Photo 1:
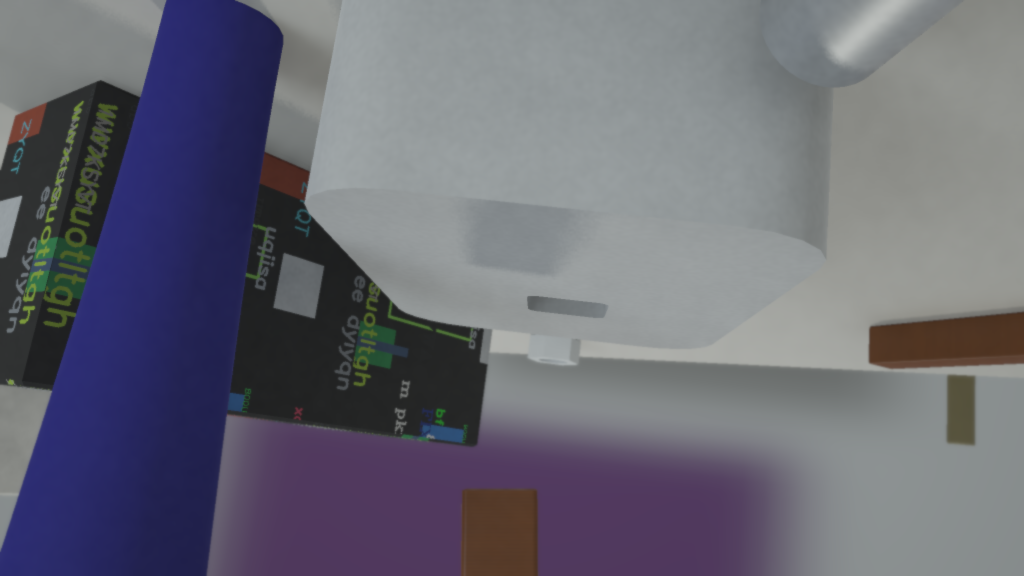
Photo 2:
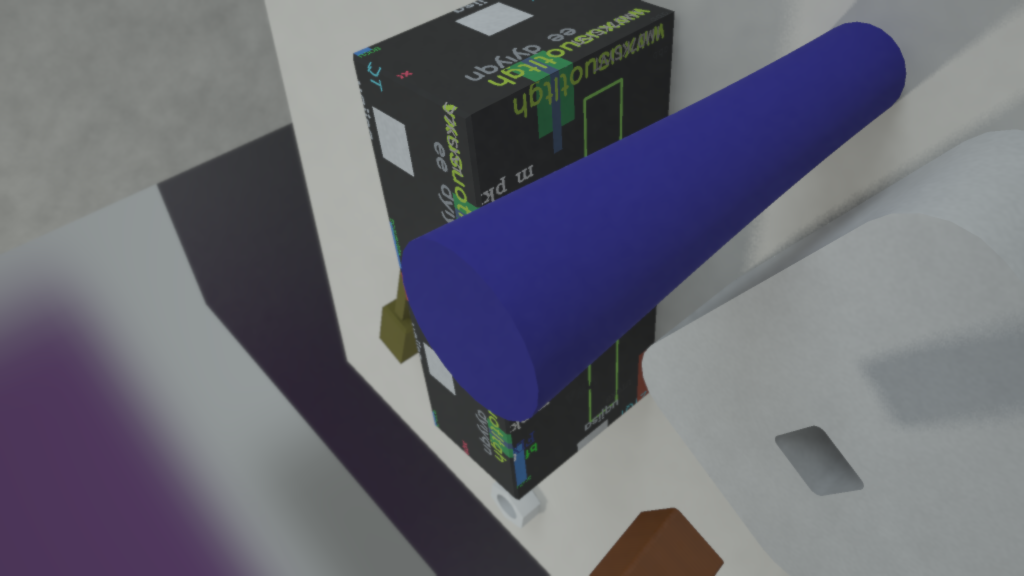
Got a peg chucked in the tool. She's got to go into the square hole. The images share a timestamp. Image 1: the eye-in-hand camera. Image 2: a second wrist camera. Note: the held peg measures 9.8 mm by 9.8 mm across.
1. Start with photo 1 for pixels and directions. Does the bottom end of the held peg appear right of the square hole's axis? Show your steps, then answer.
Tip at (500, 489), square hole at (566, 307)
Gap along the axis ≈ 25.7 mm
Pushed straight in, it lands at (523, 302)
Its miss has a component of 43.7 px left
Scale that way ≈ 7.14 px/mm
Offset = 43.7 / 7.14 = 6.1 mm
Answer: No
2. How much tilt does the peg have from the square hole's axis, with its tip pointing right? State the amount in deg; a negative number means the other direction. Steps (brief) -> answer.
Tip at (500, 489)
10 mm back along its center line: (500, 568)
If it were straight, that would be at (490, 567)
The difference has a component of 9.4 px right
At about 7.63 px/mm, that's 9.4 / 7.63 = 1.2 mm
Its rear end leans asin(1.2 / 10) = 7° that way, so its tip points left
Answer: -7
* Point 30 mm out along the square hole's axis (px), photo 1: (542, 528)
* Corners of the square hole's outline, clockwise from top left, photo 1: (526, 294), (609, 304), (603, 318), (528, 310)
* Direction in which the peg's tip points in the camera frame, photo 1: [0.00, -0.98, 0.22]
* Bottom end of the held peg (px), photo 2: (680, 536)
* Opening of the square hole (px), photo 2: (817, 461)
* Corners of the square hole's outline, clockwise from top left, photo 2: (771, 437), (819, 423), (868, 488), (815, 496)
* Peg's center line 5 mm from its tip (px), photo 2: (659, 564)
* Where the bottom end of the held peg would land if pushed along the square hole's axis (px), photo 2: (792, 427)
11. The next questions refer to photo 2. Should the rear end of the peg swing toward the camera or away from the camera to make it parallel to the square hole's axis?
Toward
